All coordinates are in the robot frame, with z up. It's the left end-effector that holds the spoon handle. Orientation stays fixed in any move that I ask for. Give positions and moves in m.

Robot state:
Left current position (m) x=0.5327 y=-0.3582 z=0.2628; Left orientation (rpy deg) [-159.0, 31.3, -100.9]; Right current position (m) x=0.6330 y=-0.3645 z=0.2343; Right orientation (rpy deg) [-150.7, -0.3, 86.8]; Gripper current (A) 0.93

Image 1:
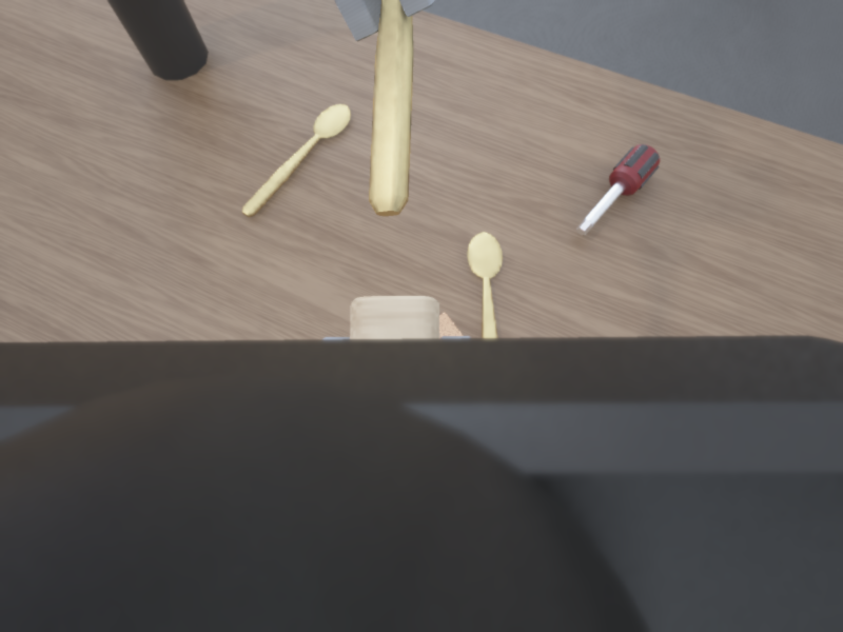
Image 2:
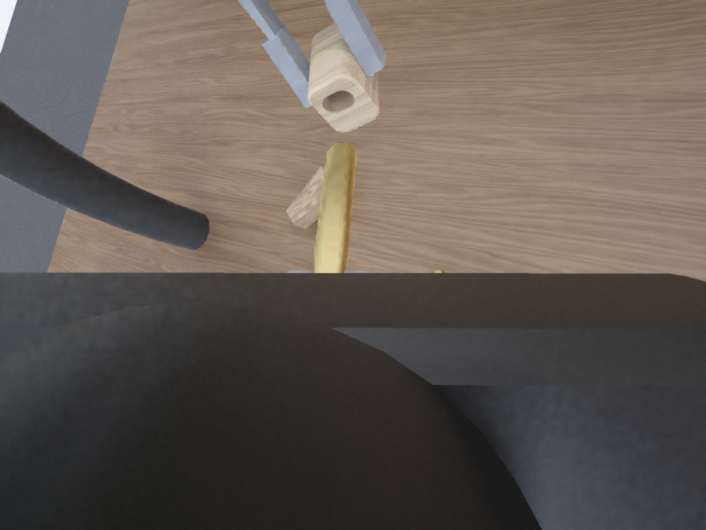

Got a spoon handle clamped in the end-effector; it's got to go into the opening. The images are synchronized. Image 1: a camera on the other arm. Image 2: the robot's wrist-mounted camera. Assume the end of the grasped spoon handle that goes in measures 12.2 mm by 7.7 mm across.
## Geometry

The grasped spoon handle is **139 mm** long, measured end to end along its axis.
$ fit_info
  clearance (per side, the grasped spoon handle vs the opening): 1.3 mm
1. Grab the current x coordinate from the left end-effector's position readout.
0.5327
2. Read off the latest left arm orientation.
[-159.0, 31.3, -100.9]
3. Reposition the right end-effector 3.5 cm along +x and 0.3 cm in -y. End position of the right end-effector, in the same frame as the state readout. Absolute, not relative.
x=0.6680 y=-0.3675 z=0.2343
